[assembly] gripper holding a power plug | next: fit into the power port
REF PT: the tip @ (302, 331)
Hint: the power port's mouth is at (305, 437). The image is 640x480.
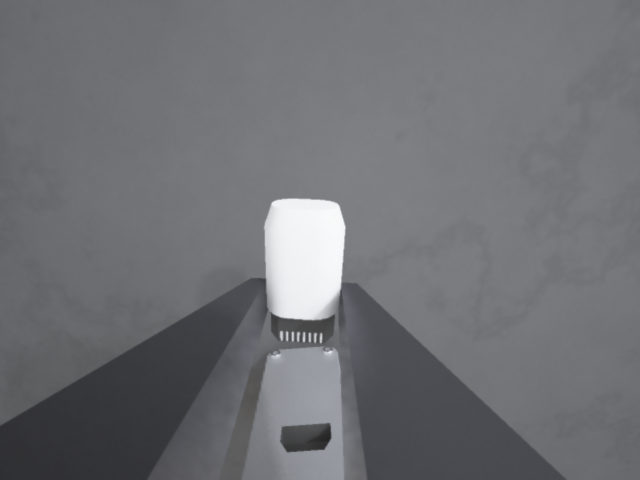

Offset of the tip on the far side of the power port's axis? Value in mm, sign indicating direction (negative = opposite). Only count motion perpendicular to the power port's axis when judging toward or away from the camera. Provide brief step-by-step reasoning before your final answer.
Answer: Tip at (302, 331), power port at (305, 437)
Gap along the axis ≈ 53.3 mm
Pushed straight in, it lands at (313, 447)
Its miss has a component of 11.6 px closer to the camera
Scale that way ≈ 2.45 px/mm
Offset = 11.6 / 2.45 = 4.7 mm
So: -4.7
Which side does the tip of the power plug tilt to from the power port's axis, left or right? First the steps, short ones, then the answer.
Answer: Tip at (302, 331)
30 mm back along its center line: (304, 247)
If it were straight, that would be at (294, 246)
The difference has a component of 9.5 px right
At about 3.38 px/mm, that's 9.5 / 3.38 = 2.8 mm
Its tail end leans asin(2.8 / 30) = 5° that way, so its tip points left
So: left
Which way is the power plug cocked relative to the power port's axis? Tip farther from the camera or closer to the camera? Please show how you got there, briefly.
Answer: Tip at (302, 331)
30 mm back along its center line: (304, 247)
If it were straight, that would be at (294, 246)
The difference has a component of 1.7 px closer to the camera
At about 1.07 px/mm, that's 1.7 / 1.07 = 1.6 mm
Its tail end leans asin(1.6 / 30) = 3° that way, so its tip points farther from the camera
So: farther
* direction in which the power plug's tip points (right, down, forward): [-0.04, 0.94, 0.35]
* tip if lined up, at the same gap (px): (294, 324)
